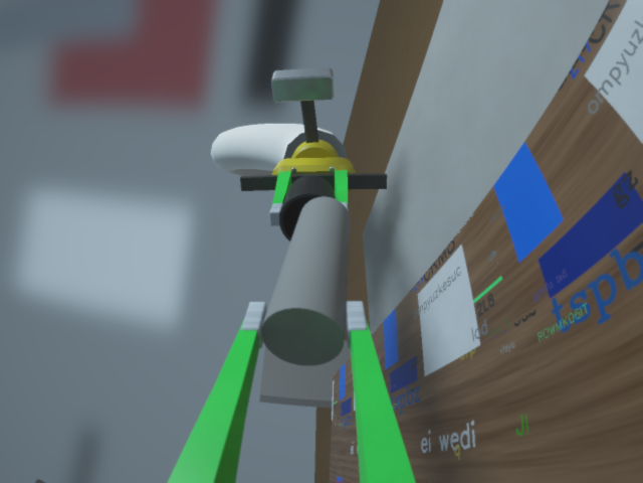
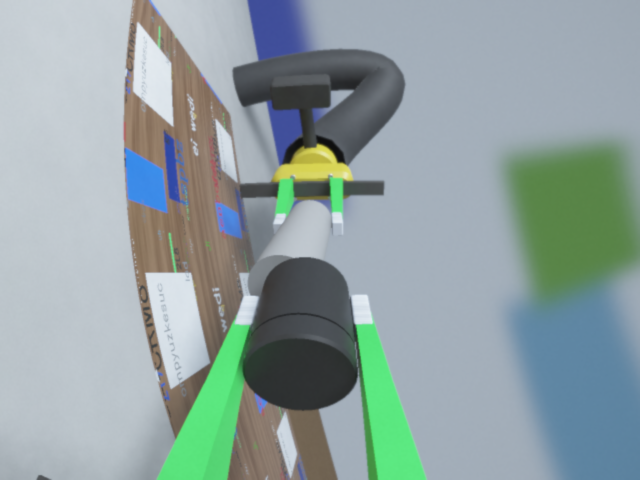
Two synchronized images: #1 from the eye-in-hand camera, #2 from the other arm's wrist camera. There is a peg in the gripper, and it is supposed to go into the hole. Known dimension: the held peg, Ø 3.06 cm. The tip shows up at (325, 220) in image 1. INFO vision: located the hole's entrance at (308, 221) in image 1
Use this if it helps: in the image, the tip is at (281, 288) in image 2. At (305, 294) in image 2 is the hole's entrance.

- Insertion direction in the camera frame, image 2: [0.00, 0.42, -0.91]
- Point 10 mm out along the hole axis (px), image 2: (306, 281)
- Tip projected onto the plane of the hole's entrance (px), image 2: (281, 291)

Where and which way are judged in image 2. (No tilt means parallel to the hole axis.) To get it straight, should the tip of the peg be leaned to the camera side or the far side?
Lean it 4° to the far side.

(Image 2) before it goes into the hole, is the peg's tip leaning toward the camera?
yes
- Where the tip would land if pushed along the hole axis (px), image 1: (325, 218)
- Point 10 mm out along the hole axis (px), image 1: (307, 227)

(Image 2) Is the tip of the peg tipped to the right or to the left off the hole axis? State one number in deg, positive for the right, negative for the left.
-6

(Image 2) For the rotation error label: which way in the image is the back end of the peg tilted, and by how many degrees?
Right, 6°

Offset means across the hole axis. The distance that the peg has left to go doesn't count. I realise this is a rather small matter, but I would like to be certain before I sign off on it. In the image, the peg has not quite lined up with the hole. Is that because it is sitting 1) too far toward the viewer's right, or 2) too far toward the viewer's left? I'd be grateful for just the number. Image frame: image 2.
2

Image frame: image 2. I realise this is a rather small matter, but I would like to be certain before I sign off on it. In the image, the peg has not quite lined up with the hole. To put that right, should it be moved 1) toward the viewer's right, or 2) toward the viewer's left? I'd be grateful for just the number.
1

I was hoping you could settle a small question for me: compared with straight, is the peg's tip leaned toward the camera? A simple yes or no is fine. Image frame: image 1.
Yes

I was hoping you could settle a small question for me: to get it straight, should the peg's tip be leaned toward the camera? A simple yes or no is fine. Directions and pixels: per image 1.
No
